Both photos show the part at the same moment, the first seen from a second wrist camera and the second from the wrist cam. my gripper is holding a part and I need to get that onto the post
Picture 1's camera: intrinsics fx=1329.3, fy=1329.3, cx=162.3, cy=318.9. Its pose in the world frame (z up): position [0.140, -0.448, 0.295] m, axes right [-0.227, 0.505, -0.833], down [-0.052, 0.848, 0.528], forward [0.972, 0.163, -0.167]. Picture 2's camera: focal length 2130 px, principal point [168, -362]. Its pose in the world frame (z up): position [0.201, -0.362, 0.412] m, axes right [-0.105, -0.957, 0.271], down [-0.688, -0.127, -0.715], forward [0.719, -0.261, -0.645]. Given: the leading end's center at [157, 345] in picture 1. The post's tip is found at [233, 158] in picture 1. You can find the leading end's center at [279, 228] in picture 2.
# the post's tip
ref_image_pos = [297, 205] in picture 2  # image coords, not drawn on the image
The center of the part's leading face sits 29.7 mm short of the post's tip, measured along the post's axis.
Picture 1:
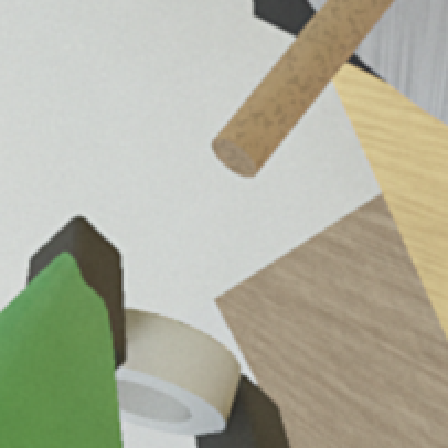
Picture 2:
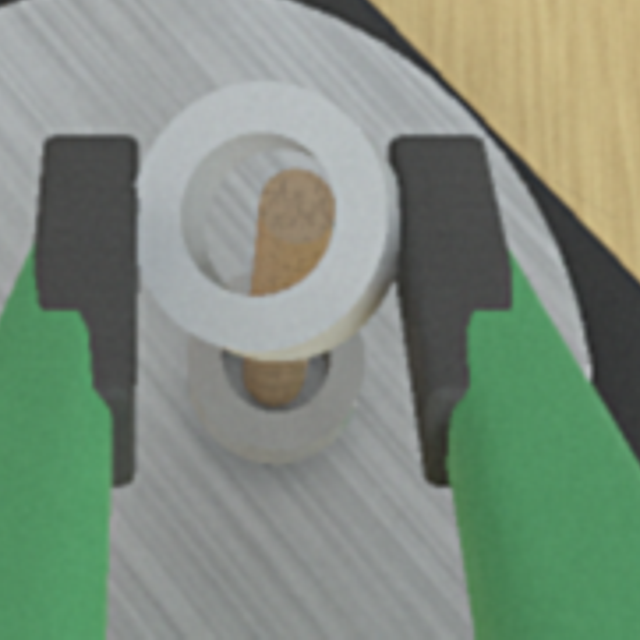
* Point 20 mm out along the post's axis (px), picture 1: [143, 271]
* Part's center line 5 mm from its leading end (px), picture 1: [145, 384]
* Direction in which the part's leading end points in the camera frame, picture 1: [0.29, -0.89, 0.35]
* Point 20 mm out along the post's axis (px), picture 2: [309, 125]
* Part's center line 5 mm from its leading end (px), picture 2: [264, 217]
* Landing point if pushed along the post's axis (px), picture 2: [265, 338]
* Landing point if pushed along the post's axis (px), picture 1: [300, 163]

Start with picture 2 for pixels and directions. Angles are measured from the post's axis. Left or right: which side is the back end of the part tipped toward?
Left

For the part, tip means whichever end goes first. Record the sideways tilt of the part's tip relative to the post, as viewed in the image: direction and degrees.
Right, 14.8°

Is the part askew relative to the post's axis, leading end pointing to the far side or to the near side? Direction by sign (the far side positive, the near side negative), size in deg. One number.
12.2

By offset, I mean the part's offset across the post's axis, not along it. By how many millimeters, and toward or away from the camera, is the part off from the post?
12.7 mm toward the camera.
